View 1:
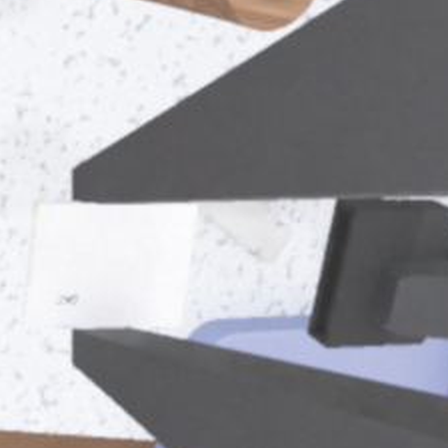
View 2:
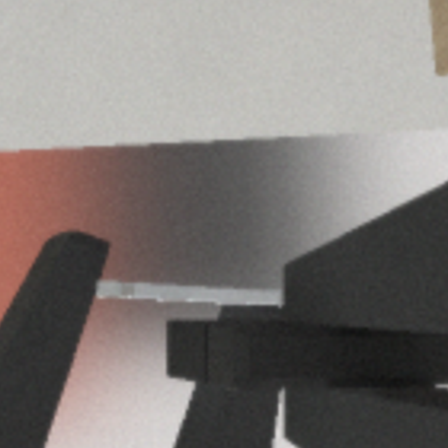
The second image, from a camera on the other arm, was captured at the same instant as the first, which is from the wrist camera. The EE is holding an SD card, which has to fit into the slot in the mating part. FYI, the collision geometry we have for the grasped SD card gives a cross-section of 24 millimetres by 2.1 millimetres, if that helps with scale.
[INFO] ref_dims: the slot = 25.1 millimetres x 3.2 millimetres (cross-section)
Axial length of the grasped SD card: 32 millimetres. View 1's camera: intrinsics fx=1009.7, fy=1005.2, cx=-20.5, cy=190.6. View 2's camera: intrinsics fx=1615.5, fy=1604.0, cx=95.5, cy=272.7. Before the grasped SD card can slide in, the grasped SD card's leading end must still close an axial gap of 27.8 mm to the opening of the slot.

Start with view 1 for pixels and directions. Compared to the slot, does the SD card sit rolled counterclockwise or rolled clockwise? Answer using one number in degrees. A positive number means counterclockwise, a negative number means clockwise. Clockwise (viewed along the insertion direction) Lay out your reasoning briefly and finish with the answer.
Across its leading end, its midline runs from (178, 323) to (195, 203)
Matched to the slot, that would run from (176, 321) to (197, 204)
So it's rolled about 3° counterclockwise
Final answer: +3
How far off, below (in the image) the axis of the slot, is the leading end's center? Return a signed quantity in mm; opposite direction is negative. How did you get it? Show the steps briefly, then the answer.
Leading end at (186, 264), slot at (330, 273)
Gap along the axis ≈ 27.8 mm
Pushed straight in, it lands at (311, 263)
Its miss has a component of 11.1 px up in the image
Scale that way ≈ 5.11 px/mm
Offset = 11.1 / 5.11 = 2.2 mm
Final answer: -2.2
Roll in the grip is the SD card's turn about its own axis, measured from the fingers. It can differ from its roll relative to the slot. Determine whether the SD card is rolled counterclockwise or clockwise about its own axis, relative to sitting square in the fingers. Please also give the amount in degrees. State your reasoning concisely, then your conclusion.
Across its leading end, its midline runs from (178, 323) to (195, 203)
Square in the fingers, that would run from (186, 327) to (186, 201)
So it's rolled about 16° clockwise
Final answer: Clockwise, 16 degrees
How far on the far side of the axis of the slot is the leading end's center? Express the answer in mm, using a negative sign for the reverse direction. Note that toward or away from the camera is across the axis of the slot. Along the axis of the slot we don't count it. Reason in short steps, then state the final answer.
View 1: leading end at (186, 264), slot at (330, 273)
View 2: leading end at (201, 294), slot at (276, 346)
Let g be the gap along the axis, d the offset away from view 1's camera, and s the offset downward in view 1
s ≈ -2.2 mm
In view 1 it looks 25.7 mm out along the axis: 0.8 g + 0.6 d = 25.7
In view 2 it looks -6.2 mm across the axis (down is positive): -0.96 d + 0.27 s = -6.2
Solving: g = 27.7 mm, d = 5.8 mm
Final answer: +5.8
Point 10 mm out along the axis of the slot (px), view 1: (285, 274)
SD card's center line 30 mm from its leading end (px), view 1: (39, 266)
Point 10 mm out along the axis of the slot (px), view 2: (246, 343)
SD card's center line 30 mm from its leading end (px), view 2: (135, 291)
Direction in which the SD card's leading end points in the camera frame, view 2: [0.28, 0.00, -0.96]
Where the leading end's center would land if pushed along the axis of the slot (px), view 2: (278, 296)
